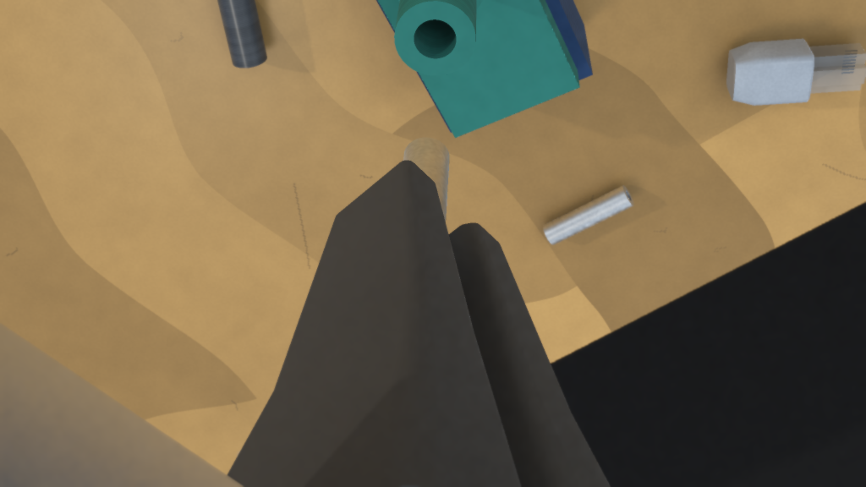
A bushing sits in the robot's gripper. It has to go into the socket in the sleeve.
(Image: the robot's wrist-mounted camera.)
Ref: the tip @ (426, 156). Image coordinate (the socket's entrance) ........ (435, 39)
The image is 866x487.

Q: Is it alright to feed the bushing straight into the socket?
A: Yes. It's lined up and straight, so push it straight in.
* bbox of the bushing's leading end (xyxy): [403, 137, 449, 176]
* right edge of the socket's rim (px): (456, 41)
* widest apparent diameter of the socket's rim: 42 px
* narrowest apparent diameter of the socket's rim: 39 px
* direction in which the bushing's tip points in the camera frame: [0.04, -0.60, 0.80]
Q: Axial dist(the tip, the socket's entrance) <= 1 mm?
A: no
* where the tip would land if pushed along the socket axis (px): (436, 40)
